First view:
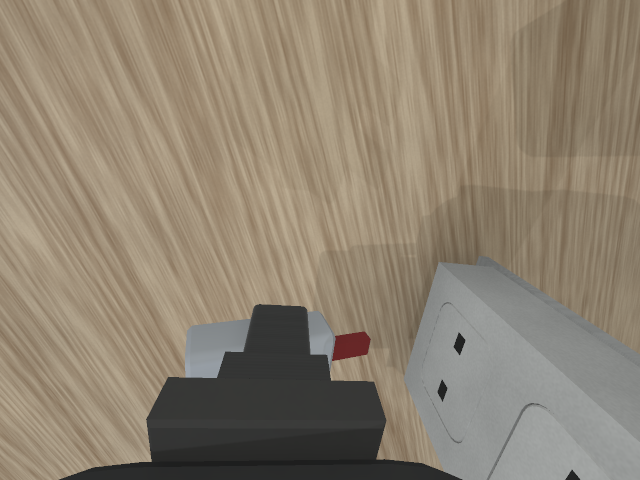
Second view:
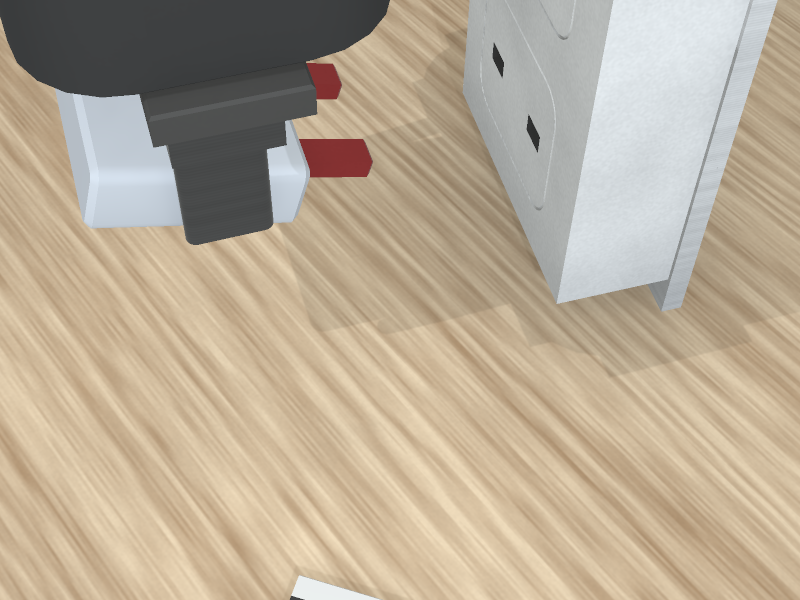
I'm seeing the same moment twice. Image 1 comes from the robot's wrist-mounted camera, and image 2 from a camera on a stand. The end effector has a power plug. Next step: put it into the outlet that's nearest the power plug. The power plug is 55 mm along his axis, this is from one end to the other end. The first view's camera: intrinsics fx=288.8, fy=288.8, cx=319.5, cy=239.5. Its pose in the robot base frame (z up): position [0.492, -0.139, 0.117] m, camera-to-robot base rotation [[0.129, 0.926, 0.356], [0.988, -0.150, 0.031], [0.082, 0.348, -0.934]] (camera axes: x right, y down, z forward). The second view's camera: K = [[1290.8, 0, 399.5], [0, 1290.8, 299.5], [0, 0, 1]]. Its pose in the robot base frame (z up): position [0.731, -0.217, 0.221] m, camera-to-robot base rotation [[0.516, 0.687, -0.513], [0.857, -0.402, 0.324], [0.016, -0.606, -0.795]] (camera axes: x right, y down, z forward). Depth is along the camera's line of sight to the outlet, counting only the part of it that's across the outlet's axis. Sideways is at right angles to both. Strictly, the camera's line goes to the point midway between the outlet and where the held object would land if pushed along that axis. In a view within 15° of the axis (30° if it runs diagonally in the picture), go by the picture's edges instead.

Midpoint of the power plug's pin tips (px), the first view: (362, 368)
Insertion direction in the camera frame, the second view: [0.96, -0.21, 0.18]
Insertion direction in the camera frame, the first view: [0.99, 0.10, 0.12]
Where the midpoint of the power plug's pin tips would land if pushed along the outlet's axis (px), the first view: (453, 372)
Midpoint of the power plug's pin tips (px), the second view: (351, 118)

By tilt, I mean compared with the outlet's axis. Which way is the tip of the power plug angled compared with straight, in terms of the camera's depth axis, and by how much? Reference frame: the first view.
Away from the camera, 11°
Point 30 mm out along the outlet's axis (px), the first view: (372, 364)

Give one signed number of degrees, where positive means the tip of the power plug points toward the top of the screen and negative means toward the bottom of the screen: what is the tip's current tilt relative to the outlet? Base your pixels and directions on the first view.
12

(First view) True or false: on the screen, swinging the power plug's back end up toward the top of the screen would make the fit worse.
False
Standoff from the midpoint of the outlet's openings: 34.3 mm

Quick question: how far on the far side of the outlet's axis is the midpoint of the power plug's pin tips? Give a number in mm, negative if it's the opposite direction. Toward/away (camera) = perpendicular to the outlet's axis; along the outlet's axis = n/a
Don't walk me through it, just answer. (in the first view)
-1.6

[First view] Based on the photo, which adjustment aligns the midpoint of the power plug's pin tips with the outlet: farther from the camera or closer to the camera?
Farther
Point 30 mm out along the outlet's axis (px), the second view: (372, 122)
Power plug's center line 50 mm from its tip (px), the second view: (96, 117)

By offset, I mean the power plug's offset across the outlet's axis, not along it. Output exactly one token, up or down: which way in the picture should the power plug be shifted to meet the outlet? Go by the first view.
up
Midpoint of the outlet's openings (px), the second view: (515, 95)
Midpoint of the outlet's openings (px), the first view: (450, 367)
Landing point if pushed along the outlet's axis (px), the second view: (516, 87)
